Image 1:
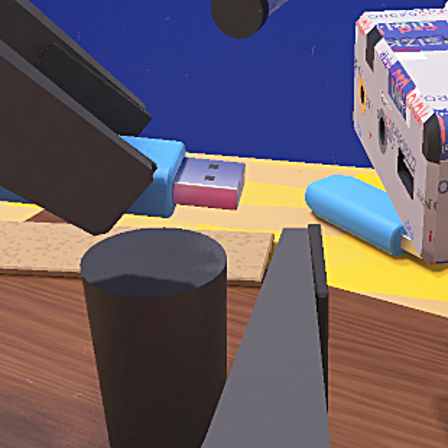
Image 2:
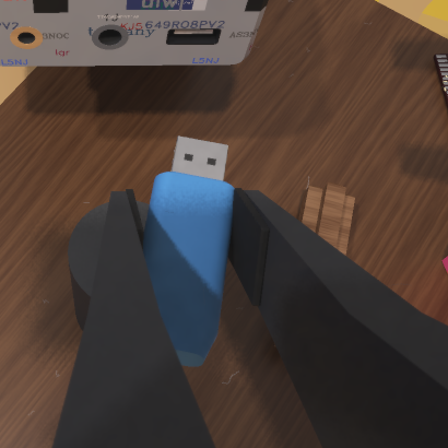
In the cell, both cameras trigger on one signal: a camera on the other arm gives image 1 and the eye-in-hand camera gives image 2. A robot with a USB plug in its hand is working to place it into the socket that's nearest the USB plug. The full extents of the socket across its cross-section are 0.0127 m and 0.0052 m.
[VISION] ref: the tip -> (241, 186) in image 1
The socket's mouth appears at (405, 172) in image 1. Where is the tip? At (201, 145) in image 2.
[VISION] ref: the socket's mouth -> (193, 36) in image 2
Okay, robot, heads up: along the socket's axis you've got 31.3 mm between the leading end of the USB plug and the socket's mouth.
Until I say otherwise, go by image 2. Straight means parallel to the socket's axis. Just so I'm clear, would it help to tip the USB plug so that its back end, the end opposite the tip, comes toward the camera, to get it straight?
No
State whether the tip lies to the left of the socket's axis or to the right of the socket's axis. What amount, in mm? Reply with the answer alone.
Left, 1 mm
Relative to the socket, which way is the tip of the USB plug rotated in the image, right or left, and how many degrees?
Right, 12 degrees
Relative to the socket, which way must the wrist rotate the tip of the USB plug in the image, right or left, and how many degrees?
Left, 12 degrees
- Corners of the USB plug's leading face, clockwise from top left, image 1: (246, 162), (244, 184), (237, 211), (238, 189)
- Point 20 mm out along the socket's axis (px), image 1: (301, 179)
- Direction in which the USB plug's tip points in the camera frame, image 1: [0.99, 0.11, -0.02]
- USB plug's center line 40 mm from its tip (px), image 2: (176, 298)
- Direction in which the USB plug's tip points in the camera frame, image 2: [0.21, -0.87, 0.44]
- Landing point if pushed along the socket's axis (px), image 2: (191, 38)
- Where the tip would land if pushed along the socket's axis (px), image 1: (405, 175)
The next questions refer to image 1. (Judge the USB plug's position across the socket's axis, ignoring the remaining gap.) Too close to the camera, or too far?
Too far.
